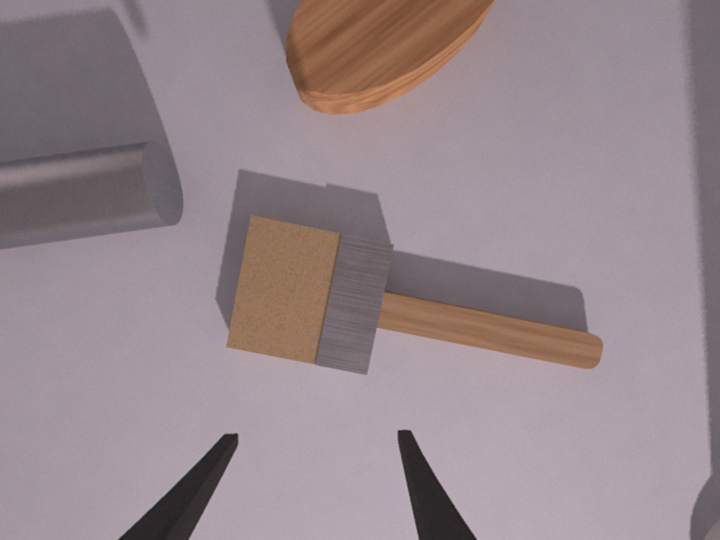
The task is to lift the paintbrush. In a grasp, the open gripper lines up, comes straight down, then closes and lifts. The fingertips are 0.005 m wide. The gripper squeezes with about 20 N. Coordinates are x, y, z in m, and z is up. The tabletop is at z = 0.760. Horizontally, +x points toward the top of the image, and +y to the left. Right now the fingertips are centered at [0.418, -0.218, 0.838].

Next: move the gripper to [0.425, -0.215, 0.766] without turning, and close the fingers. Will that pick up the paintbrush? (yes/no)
no

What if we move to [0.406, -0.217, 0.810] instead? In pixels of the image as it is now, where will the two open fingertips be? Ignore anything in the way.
[255, 433] and [386, 430]
